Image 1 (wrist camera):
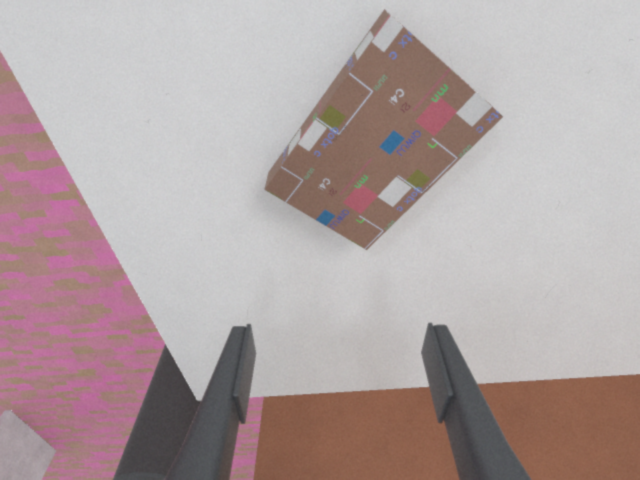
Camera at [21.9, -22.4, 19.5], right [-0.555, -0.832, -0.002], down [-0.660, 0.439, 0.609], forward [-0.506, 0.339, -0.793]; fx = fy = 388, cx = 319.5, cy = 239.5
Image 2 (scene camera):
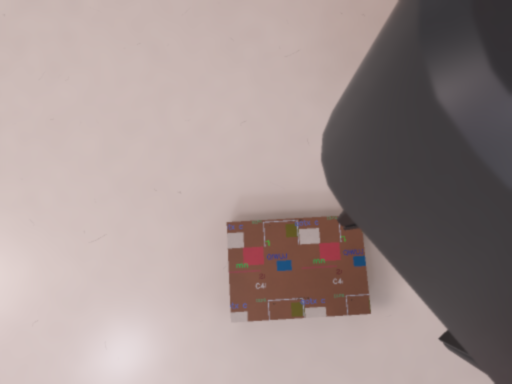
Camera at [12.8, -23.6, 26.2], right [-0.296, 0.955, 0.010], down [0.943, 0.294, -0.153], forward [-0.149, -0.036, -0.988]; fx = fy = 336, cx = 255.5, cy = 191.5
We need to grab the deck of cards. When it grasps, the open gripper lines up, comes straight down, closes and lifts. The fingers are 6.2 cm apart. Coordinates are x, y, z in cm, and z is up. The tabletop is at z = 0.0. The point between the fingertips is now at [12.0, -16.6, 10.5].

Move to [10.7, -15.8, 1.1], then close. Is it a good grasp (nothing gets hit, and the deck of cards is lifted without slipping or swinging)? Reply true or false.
false

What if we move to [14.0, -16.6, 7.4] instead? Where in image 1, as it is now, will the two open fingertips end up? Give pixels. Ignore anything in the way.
[231, 249] and [386, 248]

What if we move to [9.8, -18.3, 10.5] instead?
[325, 353] and [489, 352]

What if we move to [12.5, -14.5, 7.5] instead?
[219, 292] and [361, 291]

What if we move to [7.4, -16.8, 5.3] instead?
[325, 304] and [442, 303]
